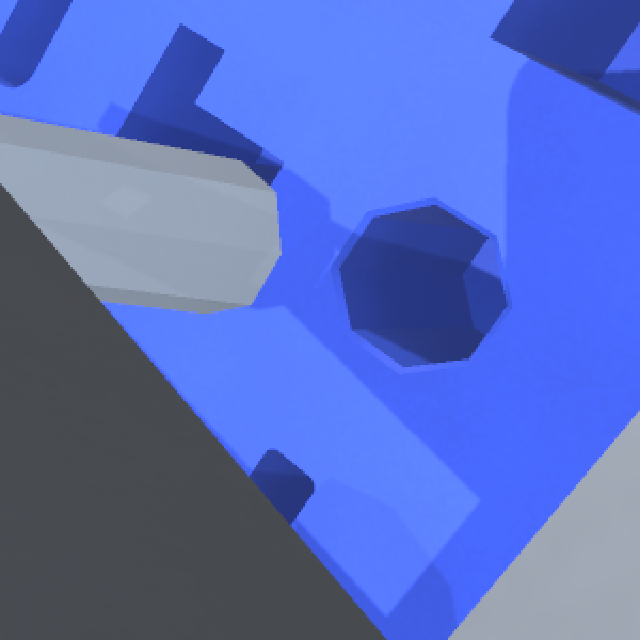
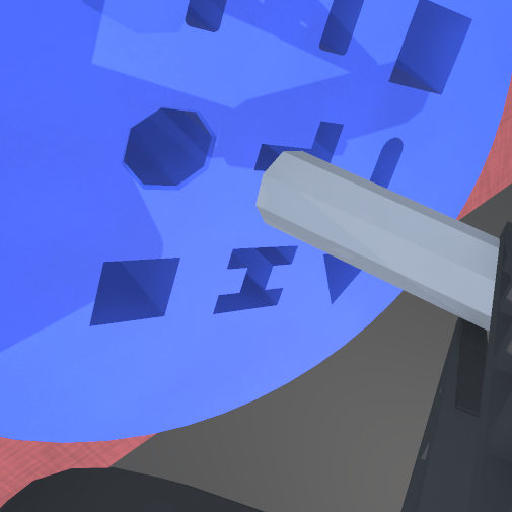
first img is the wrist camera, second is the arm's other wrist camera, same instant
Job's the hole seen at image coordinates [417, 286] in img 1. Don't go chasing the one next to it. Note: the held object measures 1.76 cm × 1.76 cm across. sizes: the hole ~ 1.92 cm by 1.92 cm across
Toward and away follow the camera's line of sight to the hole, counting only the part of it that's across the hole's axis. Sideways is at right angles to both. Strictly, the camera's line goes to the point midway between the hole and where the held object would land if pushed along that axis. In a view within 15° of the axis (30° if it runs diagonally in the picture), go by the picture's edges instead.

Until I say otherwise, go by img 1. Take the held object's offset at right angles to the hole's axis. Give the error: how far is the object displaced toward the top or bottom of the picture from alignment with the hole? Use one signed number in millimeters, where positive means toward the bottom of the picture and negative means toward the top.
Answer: -4.5 mm
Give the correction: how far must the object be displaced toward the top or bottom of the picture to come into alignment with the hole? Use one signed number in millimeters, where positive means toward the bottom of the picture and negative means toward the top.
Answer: +4.5 mm
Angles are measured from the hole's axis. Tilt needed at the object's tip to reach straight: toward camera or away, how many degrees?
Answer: Away, 18°
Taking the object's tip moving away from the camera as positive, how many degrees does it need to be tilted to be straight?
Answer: 18°
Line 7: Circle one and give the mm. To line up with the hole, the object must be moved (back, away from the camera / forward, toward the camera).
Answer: Forward, toward the camera, 14.1 mm
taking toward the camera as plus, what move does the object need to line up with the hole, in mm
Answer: +14.1 mm
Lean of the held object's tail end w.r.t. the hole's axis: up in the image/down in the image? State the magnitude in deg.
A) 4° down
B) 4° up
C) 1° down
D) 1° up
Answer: B
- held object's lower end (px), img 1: (223,237)
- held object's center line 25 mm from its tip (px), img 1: (55,211)
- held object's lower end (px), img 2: (283,186)
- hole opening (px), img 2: (171,150)
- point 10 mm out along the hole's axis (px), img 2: (193,170)
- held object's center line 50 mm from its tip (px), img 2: (473,274)
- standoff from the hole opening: 22.9 mm
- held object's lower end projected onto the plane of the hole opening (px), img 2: (230,142)
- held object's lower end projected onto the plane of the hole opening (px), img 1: (309,244)
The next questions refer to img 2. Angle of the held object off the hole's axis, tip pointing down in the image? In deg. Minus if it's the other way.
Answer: 14
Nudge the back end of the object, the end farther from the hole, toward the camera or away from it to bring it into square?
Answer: Toward the camera
